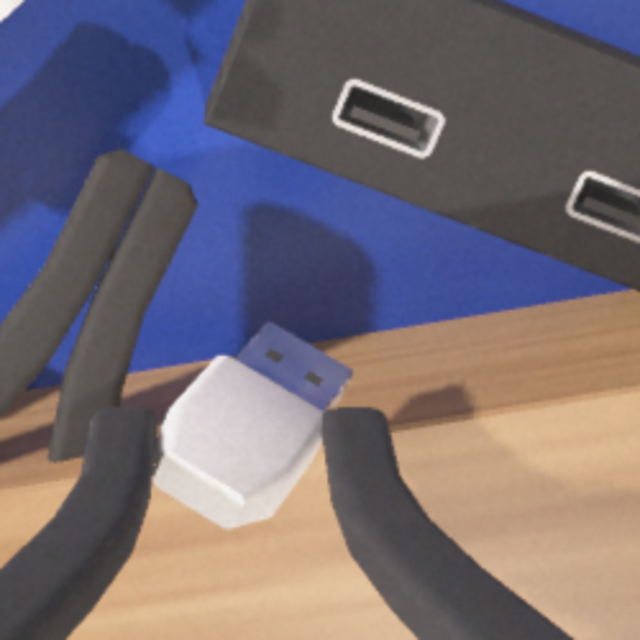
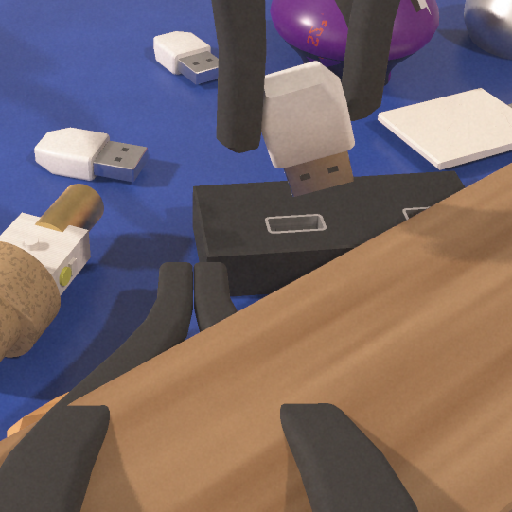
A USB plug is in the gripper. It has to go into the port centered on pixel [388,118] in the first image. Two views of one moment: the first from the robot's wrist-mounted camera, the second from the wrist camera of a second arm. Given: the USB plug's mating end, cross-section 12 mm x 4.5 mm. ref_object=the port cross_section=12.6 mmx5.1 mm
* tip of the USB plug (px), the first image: (305, 358)
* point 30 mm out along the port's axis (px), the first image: (411, 172)
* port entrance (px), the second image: (295, 223)
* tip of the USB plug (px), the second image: (321, 180)
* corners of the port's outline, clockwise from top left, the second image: (267, 218), (319, 215), (324, 228), (271, 231)
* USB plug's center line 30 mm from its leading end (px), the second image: (293, 79)
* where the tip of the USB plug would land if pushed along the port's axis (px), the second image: (307, 296)
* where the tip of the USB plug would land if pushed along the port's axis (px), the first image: (296, 284)
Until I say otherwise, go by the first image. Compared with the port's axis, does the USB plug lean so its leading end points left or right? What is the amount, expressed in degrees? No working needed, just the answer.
right, 24°
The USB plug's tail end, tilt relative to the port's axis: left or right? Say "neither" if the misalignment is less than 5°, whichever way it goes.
left
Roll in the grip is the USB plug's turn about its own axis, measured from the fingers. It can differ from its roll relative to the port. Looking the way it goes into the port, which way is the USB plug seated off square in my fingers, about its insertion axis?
Clockwise
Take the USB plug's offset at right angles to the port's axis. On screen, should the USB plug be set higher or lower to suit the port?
higher
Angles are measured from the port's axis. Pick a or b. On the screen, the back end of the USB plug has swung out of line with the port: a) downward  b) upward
a
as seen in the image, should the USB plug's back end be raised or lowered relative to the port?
it should be raised.
